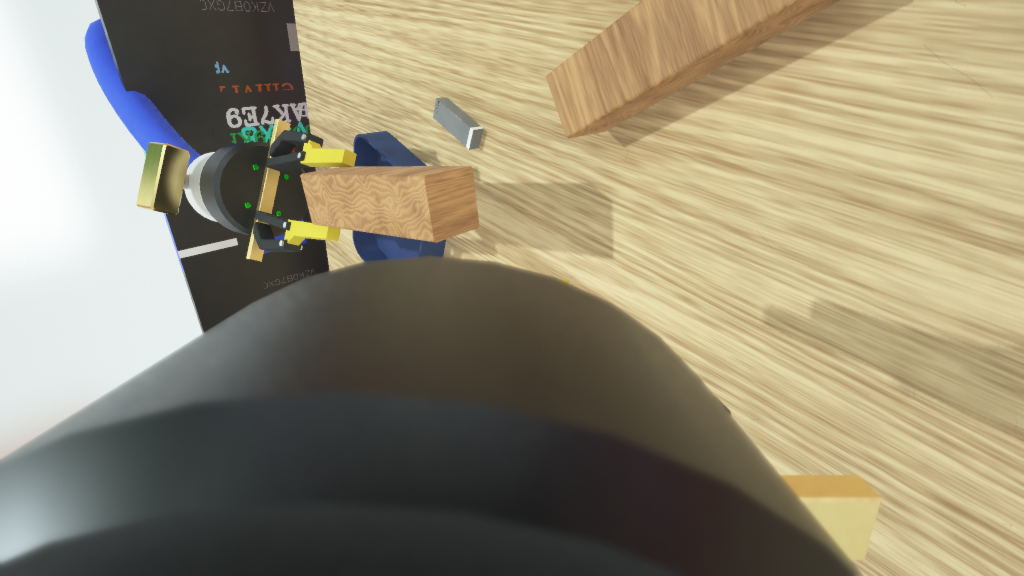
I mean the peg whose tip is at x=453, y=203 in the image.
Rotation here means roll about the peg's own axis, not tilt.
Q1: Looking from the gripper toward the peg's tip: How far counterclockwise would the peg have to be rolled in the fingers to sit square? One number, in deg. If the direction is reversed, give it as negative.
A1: 27
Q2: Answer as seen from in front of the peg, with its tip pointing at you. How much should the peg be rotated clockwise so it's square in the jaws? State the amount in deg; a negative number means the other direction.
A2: 27
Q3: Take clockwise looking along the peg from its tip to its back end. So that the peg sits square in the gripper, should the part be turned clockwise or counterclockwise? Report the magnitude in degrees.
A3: 27° clockwise
